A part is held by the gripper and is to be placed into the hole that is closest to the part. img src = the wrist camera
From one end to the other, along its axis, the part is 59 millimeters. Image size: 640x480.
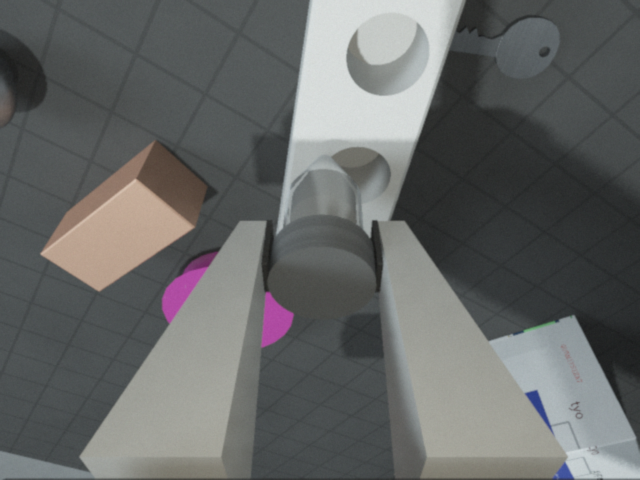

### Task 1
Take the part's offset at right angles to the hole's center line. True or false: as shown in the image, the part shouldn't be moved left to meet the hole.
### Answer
True
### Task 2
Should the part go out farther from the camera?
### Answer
Yes
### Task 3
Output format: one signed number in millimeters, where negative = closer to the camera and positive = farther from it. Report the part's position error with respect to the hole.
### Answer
-7.6
